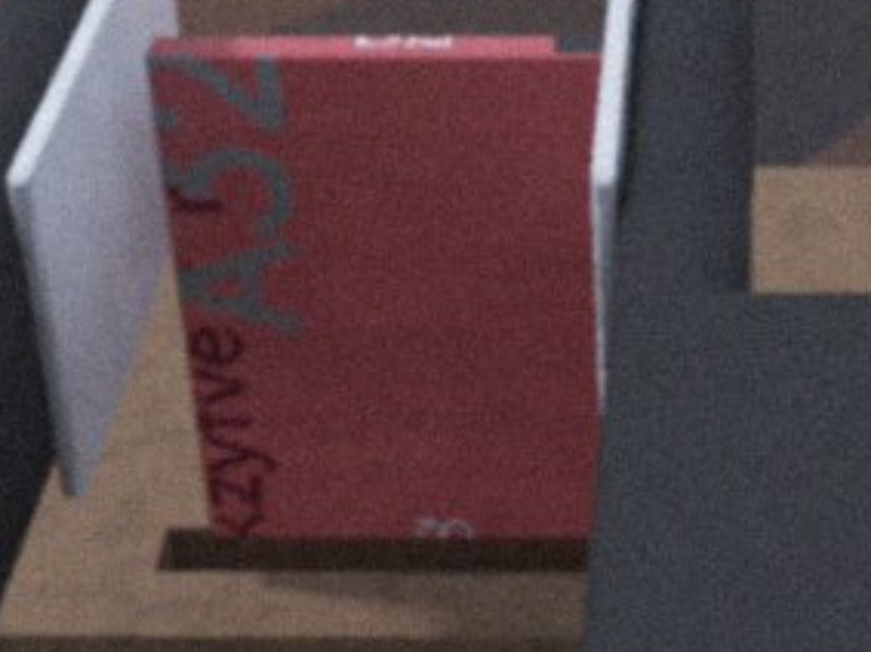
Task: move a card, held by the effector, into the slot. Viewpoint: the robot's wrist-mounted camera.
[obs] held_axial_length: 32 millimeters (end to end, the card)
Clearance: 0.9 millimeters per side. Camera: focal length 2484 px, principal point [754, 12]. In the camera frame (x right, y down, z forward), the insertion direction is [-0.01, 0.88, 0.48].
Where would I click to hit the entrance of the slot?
[380, 550]
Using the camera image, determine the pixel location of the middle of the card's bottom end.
[424, 526]
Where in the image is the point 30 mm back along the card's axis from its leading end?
[386, 78]
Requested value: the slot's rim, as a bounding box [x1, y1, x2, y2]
[153, 527, 602, 574]
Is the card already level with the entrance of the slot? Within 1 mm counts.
No
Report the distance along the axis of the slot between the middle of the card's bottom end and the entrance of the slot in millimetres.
3 mm
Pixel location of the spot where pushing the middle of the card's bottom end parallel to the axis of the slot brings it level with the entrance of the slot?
[427, 568]
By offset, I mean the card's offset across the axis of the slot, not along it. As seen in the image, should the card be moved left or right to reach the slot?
Left
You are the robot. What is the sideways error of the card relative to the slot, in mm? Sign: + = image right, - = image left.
+3 mm
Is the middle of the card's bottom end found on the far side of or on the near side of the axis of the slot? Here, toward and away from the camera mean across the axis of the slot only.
Near side
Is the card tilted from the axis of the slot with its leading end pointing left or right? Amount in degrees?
Right, 0.5°
